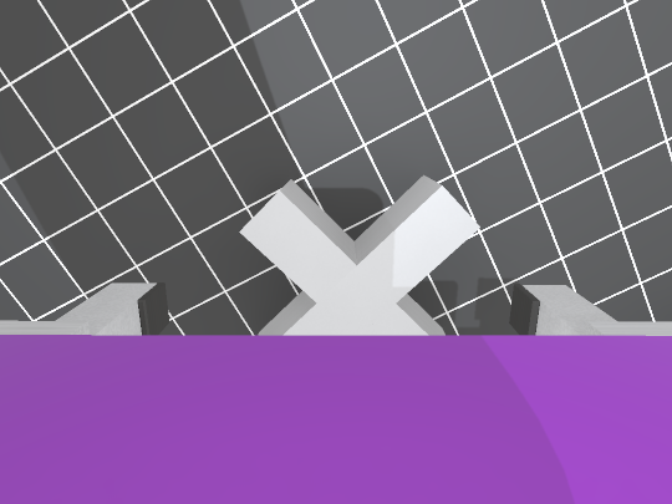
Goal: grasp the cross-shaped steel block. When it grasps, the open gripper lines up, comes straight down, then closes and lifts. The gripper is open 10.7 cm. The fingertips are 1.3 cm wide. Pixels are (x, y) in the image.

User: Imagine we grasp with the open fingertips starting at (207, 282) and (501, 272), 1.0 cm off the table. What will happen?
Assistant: It's held firmly, and lifts cleanly.
